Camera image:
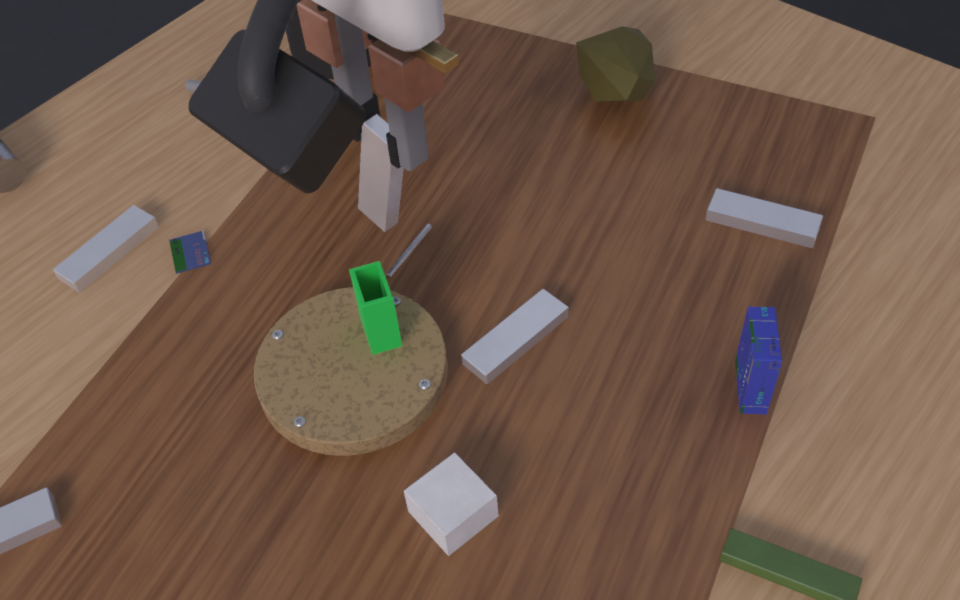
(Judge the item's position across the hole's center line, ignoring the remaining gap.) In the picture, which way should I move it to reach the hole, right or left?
left

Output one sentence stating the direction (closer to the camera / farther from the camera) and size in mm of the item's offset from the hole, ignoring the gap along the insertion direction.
The item is 15.3 mm farther from the camera.

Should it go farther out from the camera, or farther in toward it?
Farther in toward the camera, 15.3 mm.

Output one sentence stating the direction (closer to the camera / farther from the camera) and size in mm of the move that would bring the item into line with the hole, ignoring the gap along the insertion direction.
Move it 15.3 mm closer to the camera.

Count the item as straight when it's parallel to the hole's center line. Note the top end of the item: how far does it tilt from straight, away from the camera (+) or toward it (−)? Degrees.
-9°

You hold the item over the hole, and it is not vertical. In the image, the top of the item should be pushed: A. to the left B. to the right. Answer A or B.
A

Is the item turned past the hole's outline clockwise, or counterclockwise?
counterclockwise

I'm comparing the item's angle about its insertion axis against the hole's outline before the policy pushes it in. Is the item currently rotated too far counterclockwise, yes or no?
Yes.

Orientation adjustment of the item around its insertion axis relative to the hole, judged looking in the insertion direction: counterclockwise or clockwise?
clockwise
